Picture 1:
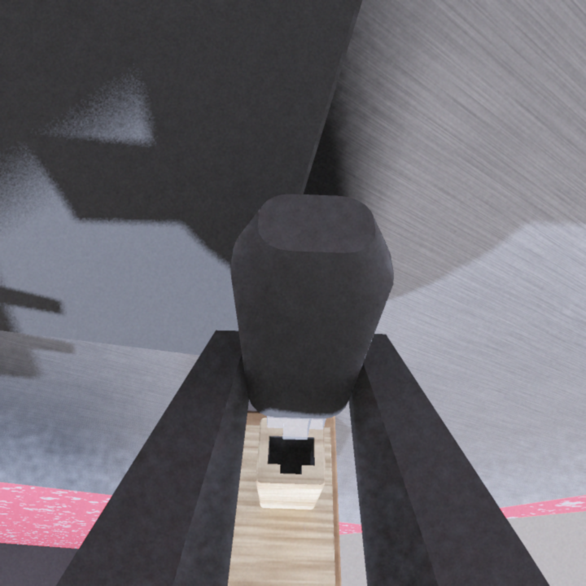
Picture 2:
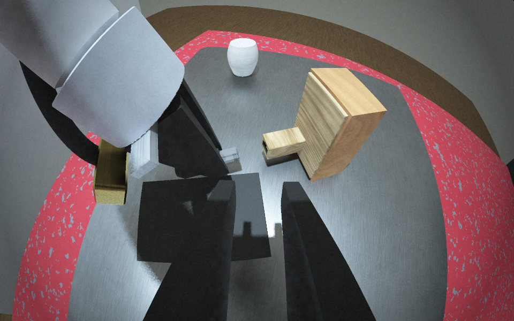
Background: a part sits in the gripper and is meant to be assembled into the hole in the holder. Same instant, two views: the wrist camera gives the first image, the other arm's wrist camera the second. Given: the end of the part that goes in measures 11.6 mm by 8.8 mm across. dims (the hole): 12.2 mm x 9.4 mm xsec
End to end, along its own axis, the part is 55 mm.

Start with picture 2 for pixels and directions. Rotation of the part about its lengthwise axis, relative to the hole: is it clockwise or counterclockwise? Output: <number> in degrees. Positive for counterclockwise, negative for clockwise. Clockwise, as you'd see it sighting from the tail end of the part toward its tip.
0
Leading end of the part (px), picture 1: (295,413)
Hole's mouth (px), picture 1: (291,450)
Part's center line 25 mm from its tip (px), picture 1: (301,358)
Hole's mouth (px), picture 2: (264,147)
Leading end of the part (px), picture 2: (237,154)
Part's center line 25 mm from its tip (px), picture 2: (209,161)
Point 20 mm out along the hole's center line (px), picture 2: (243,152)
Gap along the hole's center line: 24.9 mm
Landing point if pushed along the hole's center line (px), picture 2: (264,147)
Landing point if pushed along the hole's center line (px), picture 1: (291,447)
